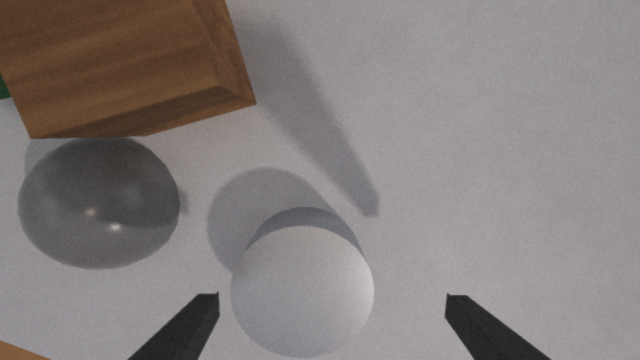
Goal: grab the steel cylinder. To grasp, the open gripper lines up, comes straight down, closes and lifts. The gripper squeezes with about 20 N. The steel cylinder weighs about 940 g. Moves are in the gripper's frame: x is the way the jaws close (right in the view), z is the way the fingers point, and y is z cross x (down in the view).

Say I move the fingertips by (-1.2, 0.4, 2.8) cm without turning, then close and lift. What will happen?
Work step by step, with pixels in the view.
Open fingertips: (213, 277) and (397, 278)
Their height above the table: 1.9 cm
Way in: clear.
The fingers overlap it by 1.5 cm from their tips.
Width at the pads: 6.7 cm
Once gripped, the pads press on it head-on.
Weight: about 940 g
Center of mass: (303, 277), 0.0 cm horizontally from the middle of where it's gripped
The pads can hold that.
Answer: It's held firmly, and lifts cleanly.

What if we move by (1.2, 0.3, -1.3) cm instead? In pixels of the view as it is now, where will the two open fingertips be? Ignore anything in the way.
(241, 331) and (491, 332)
